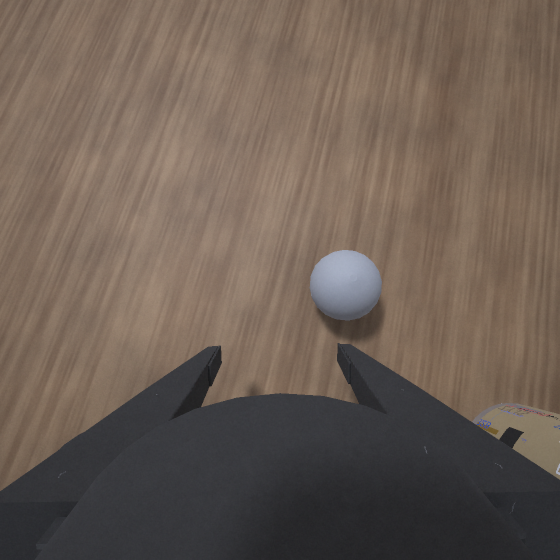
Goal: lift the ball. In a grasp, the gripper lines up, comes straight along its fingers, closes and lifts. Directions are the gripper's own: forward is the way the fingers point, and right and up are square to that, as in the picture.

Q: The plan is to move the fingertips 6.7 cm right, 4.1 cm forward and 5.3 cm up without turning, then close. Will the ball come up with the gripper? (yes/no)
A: no
